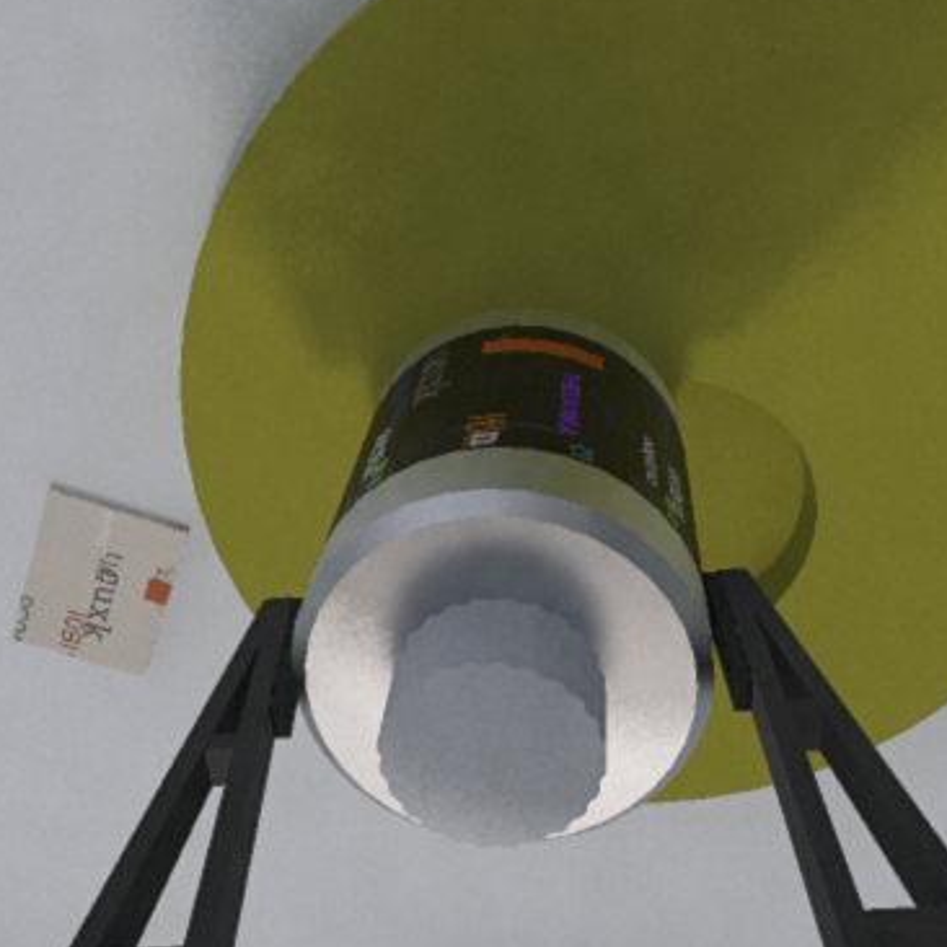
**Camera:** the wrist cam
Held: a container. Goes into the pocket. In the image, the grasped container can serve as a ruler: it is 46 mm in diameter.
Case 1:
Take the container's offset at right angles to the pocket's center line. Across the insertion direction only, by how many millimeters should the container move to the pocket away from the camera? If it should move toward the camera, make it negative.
+20 mm
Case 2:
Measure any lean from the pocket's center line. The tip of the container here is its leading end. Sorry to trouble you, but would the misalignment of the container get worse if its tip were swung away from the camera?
Yes
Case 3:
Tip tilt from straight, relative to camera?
2° away from the camera.
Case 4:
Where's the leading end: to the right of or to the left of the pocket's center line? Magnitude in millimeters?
18 mm left
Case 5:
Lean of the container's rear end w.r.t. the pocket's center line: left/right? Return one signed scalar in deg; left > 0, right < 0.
+5
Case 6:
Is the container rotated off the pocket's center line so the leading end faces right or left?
Right
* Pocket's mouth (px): (660, 525)
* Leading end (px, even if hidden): (525, 454)
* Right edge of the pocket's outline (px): (816, 496)
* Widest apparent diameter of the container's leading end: 283 px
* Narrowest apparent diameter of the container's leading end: 257 px
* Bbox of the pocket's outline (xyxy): [504, 380, 816, 655]
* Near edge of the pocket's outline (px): (636, 383)
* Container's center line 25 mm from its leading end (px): (516, 533)
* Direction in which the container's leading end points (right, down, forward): [0.09, -0.48, 0.87]
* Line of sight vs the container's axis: 24°
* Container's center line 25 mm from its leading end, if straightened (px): (533, 535)
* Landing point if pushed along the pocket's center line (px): (523, 432)
